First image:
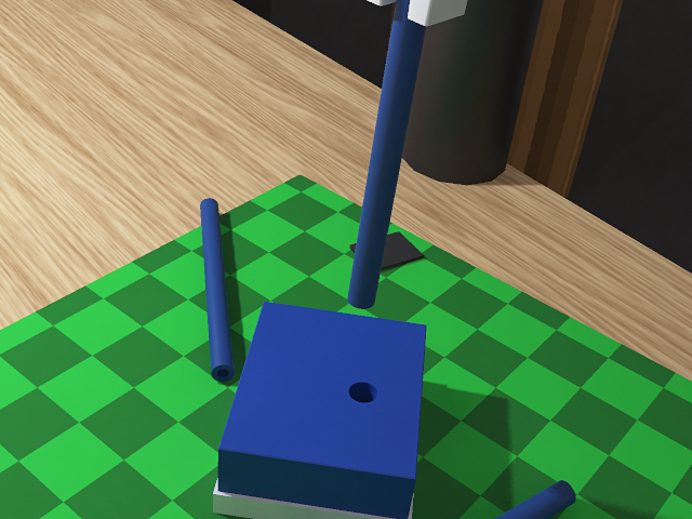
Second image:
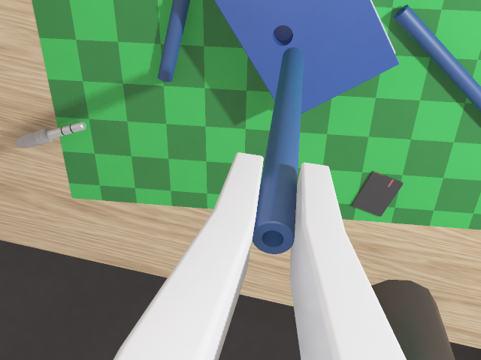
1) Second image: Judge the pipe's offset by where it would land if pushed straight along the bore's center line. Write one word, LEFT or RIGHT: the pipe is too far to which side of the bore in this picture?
RIGHT

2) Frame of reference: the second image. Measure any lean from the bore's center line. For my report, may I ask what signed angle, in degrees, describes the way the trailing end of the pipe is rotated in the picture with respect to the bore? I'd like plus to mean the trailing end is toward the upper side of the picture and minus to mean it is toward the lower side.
-1.5°
